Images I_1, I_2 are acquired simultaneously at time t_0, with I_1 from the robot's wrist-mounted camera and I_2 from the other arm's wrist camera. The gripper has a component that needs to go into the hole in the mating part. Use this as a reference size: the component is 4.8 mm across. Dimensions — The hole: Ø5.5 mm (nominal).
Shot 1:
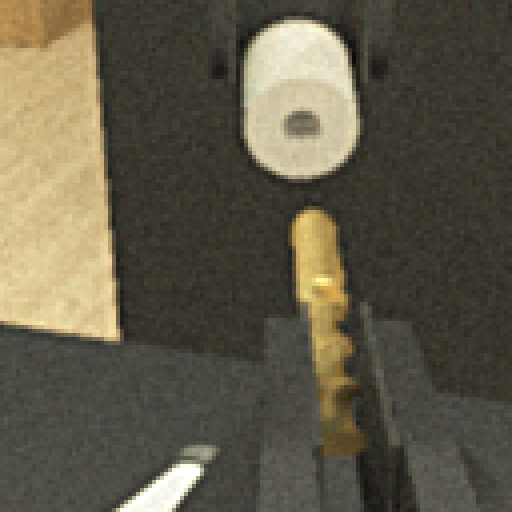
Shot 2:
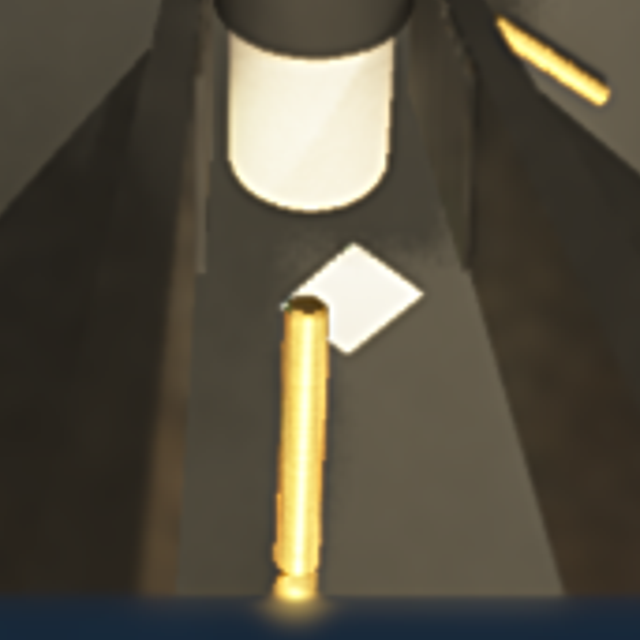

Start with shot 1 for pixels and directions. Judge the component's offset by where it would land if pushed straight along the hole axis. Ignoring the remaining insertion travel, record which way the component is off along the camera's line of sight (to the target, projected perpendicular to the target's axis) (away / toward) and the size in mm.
Away, 2 mm
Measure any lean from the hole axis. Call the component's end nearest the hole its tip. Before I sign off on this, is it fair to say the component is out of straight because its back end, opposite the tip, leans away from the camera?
No
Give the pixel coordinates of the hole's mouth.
(301, 128)
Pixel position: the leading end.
(313, 229)
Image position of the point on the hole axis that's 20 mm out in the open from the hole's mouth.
(308, 201)
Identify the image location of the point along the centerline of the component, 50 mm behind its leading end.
(329, 354)
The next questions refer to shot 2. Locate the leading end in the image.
(307, 303)
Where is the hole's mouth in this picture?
(308, 150)
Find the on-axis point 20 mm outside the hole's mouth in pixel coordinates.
(303, 290)
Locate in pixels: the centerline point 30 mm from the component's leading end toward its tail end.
(297, 543)
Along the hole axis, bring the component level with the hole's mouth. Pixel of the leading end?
(312, 138)
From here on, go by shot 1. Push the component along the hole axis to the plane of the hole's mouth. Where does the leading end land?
(305, 138)
